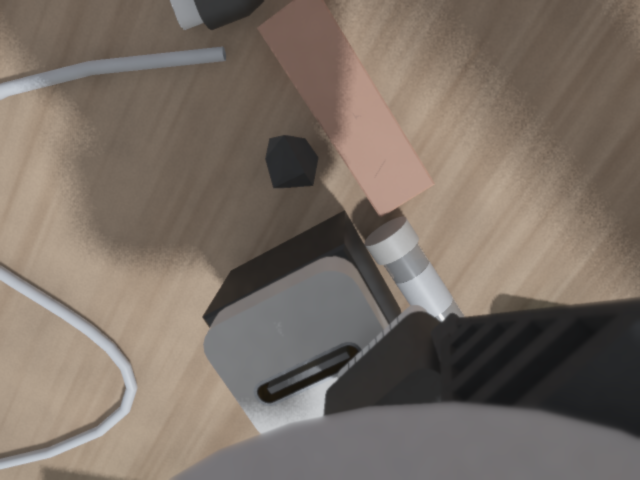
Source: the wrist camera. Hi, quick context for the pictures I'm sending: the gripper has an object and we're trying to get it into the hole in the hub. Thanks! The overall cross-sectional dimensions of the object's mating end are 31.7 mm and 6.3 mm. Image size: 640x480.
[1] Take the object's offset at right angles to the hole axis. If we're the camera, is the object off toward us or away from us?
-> toward us

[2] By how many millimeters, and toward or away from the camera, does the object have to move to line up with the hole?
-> 11.2 mm away from the camera.

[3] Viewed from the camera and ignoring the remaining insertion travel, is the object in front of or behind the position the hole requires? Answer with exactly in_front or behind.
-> in_front

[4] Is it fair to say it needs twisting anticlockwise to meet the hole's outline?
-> No

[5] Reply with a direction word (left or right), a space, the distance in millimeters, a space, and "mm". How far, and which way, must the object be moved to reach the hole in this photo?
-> left 19.8 mm

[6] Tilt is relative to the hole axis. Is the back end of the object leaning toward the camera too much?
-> No

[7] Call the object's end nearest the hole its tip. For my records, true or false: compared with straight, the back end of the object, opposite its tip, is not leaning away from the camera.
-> False
